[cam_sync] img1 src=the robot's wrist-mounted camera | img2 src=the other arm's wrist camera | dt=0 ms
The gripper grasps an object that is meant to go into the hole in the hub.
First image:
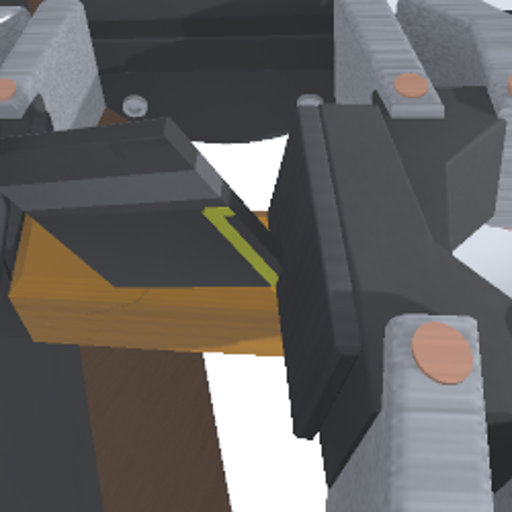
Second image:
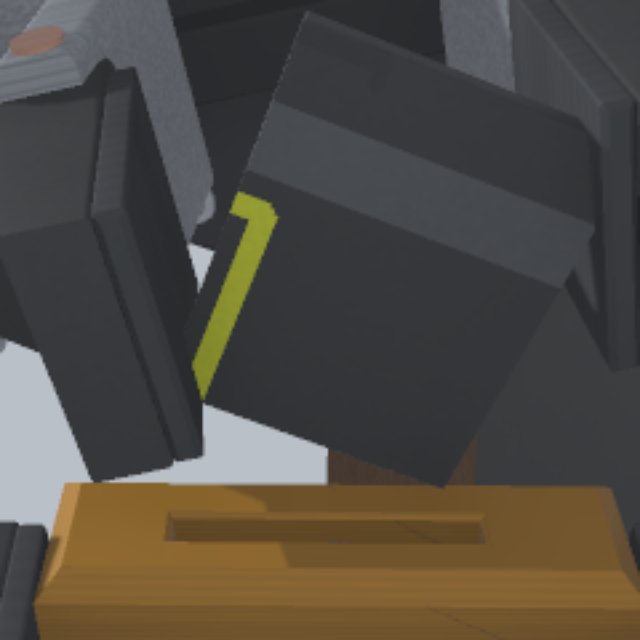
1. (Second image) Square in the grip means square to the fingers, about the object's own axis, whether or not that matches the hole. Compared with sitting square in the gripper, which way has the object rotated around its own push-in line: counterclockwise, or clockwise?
It has rotated clockwise, by 11.6 degrees.
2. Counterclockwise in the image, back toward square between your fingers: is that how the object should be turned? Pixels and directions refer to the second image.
Yes
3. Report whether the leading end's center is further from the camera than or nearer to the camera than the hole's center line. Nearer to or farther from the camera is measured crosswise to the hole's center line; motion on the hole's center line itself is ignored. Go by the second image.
further
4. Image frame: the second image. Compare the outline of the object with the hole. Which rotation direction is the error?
Clockwise
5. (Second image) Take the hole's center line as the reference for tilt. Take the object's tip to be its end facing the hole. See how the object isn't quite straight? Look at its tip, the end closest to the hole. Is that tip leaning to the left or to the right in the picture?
Left
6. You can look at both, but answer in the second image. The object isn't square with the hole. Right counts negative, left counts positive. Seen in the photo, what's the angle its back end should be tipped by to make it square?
20.0°
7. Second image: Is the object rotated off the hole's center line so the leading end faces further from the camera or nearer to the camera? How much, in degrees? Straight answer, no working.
2.0 degrees nearer
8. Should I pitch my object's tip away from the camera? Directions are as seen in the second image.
Yes.
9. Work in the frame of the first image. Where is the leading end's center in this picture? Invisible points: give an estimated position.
(204, 278)
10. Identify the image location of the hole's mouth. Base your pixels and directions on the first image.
(195, 245)
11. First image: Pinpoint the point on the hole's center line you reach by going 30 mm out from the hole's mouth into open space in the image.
(164, 104)
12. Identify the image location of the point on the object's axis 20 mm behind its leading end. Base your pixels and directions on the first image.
(119, 197)
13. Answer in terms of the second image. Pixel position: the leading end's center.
(305, 433)
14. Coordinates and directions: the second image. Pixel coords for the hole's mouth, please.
(327, 527)
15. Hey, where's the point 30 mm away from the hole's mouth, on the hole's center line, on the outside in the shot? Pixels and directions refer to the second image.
(335, 187)
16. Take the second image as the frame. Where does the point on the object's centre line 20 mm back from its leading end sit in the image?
(403, 229)
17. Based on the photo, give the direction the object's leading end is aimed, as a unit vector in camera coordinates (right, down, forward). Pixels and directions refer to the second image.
[-0.34, 0.79, 0.50]
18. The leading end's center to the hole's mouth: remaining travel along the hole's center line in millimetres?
4 mm
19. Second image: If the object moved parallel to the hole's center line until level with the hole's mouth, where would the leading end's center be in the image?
(304, 472)
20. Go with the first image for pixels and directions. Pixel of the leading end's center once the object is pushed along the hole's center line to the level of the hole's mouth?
(207, 295)
